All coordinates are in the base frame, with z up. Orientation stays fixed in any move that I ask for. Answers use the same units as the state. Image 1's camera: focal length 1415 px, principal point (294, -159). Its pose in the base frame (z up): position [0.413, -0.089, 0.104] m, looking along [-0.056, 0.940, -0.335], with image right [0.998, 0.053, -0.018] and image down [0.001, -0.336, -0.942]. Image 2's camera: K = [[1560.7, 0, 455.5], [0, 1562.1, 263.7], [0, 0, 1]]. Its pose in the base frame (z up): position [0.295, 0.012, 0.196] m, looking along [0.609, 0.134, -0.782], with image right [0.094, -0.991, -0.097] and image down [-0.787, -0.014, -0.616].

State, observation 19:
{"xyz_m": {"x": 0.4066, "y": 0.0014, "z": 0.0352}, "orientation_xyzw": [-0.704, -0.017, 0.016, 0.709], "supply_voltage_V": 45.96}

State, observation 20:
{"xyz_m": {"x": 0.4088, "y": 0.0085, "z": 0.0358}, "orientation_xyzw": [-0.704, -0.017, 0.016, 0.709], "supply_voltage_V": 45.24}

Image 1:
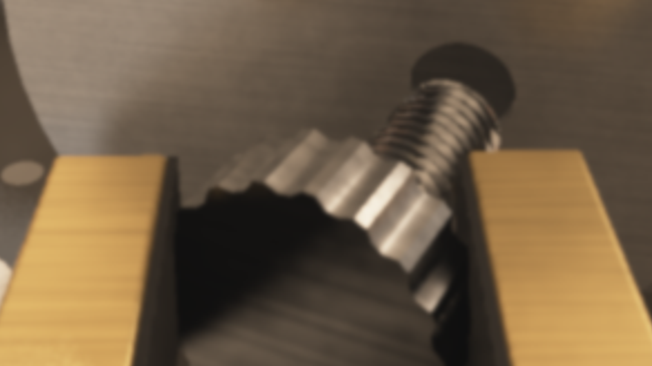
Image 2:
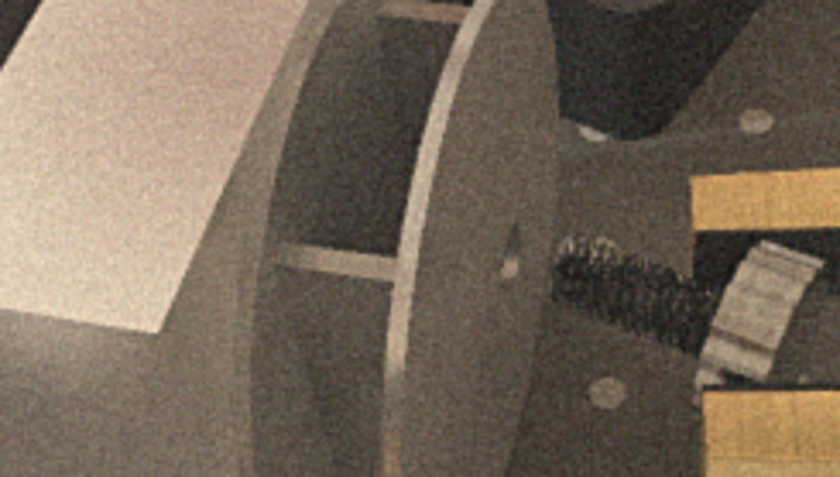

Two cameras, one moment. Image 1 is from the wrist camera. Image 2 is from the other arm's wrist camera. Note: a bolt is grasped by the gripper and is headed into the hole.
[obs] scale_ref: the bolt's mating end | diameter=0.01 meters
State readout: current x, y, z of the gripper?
{"x": 0.4088, "y": 0.0085, "z": 0.0358}

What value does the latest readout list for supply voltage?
45.24 V

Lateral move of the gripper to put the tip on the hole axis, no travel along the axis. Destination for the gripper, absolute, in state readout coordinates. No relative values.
{"x": 0.4089, "y": 0.0085, "z": 0.0356}
